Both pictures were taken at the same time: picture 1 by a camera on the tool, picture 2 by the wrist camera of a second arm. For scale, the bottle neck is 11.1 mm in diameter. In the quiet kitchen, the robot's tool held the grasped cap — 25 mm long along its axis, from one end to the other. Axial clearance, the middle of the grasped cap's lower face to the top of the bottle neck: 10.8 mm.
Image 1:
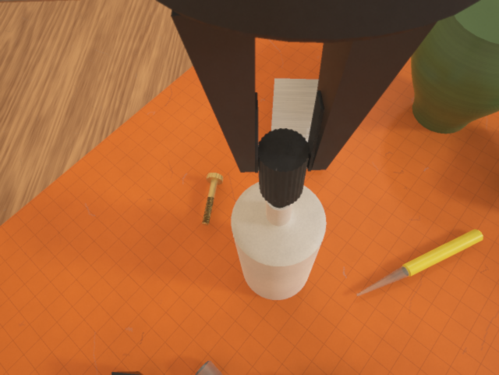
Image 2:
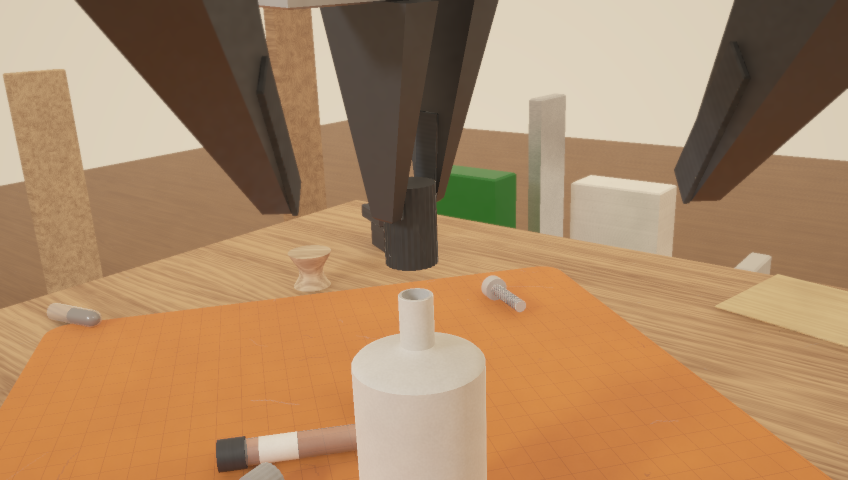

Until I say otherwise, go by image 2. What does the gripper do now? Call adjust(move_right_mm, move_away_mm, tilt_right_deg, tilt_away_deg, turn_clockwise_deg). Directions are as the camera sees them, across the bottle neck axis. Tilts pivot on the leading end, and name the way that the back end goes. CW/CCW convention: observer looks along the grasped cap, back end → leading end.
adjust(0.7, -0.1, 0, 0, 0)
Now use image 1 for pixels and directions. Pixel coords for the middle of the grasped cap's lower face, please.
[281, 186]
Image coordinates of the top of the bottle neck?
[279, 197]
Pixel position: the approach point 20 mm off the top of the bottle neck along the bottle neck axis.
[280, 172]
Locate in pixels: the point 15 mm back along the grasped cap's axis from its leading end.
[282, 166]
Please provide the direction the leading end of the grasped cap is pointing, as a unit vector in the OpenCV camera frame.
[0.05, 0.46, 0.89]
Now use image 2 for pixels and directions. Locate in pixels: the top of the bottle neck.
[415, 294]
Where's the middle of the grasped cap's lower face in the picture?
[412, 262]
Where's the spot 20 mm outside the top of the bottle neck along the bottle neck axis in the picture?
[413, 233]
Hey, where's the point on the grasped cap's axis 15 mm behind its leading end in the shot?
[409, 215]
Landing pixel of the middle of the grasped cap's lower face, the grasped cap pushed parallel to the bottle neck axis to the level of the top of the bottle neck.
[413, 294]
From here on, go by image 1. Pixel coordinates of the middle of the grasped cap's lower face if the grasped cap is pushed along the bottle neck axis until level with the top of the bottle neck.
[280, 199]
